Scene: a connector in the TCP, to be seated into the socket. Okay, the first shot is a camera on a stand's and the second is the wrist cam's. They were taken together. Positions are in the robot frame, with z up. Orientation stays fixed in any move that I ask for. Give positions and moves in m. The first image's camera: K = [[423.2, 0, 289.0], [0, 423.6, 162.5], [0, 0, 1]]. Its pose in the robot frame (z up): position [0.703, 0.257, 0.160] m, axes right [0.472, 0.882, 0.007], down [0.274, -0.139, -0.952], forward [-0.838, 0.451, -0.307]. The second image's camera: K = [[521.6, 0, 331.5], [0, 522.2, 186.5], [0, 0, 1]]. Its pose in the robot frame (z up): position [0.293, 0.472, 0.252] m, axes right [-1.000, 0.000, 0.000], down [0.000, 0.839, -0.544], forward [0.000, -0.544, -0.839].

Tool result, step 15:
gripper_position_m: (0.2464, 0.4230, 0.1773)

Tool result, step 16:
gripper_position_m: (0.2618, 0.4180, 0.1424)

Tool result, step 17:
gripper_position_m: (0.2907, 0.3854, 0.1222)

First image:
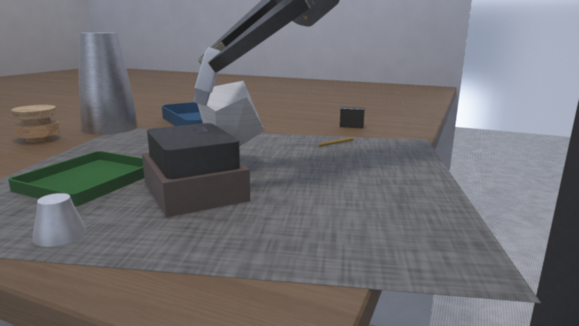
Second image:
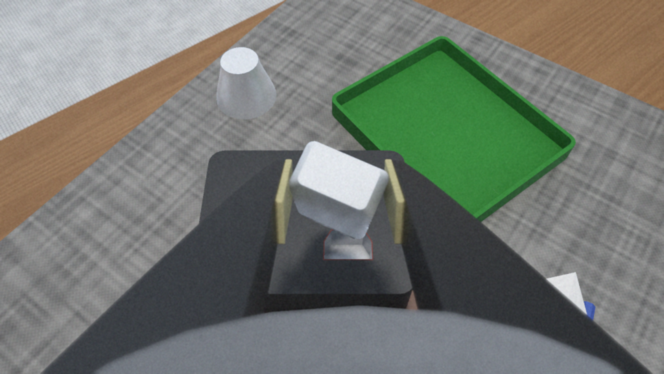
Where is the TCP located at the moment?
(0.2907, 0.3854, 0.1222)

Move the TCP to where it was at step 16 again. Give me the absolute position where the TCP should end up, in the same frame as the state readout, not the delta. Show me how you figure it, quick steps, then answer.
Now at (0.2907, 0.3854, 0.1222)
Move by (-0.0289, 0.0326, 0.0202)
x: 0.2907 - 0.0289 = 0.2618
y: 0.3854 + 0.0326 = 0.4180
z: 0.1222 + 0.0202 = 0.1424
Answer: (0.2618, 0.4180, 0.1424)
